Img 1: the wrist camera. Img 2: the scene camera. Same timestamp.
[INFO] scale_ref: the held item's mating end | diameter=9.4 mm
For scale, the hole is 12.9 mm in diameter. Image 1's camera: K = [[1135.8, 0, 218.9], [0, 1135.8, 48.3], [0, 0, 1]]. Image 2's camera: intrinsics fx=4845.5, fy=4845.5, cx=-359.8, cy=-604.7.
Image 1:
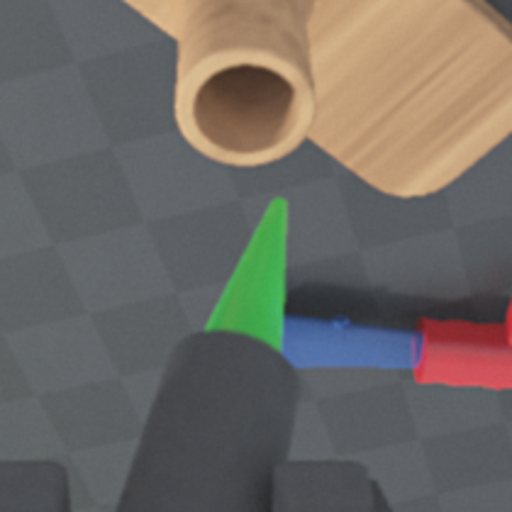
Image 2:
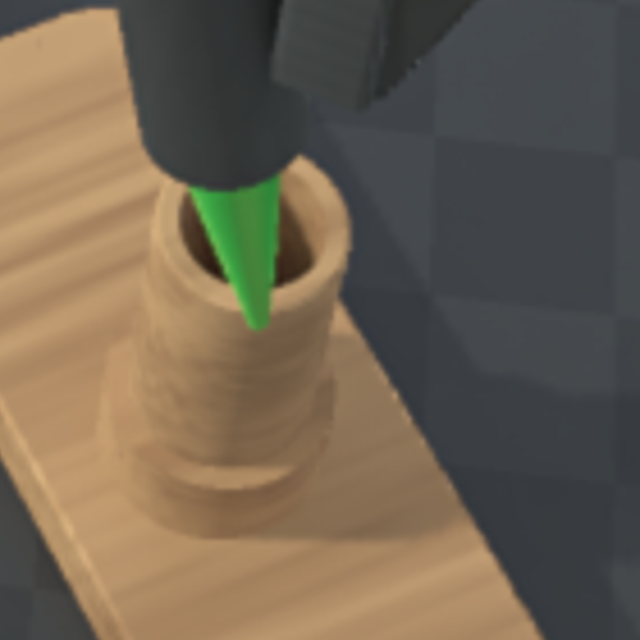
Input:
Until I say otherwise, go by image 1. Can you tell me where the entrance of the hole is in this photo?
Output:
x=246, y=109

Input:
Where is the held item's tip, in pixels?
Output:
x=279, y=204

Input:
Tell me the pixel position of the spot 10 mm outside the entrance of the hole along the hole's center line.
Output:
x=248, y=159

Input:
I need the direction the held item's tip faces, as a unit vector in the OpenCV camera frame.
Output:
[0.21, -0.49, 0.84]

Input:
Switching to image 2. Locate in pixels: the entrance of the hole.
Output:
x=253, y=223

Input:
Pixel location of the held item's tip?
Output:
x=258, y=320

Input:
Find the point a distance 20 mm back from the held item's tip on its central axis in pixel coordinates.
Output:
x=235, y=184

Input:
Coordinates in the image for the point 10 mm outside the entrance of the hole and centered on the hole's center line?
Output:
x=265, y=164

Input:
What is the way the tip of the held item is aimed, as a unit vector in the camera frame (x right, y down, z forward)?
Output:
[0.18, 0.69, 0.70]

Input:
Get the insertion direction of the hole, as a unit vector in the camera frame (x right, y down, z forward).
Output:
[0.00, 0.63, 0.78]

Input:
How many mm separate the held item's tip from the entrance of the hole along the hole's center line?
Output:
4.3 mm

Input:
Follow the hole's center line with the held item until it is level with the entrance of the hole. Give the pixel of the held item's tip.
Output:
x=253, y=345

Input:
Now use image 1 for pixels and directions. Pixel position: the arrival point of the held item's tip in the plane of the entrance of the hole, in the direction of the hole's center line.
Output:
x=277, y=182

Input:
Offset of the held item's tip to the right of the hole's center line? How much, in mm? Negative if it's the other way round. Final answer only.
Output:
3.3

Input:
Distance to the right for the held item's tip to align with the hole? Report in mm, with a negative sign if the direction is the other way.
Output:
-3.3

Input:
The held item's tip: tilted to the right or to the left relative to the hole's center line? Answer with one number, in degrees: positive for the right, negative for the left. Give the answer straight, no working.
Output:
12

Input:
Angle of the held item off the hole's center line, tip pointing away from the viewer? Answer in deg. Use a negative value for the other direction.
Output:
1

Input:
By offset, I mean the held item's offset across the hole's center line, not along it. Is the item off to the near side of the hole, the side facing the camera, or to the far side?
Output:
far

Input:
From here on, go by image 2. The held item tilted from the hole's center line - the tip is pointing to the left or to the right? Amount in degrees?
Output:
Right, 12 deg

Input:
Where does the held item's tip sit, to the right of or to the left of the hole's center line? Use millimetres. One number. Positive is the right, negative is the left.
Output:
2.1

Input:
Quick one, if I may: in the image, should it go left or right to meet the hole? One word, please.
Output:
left
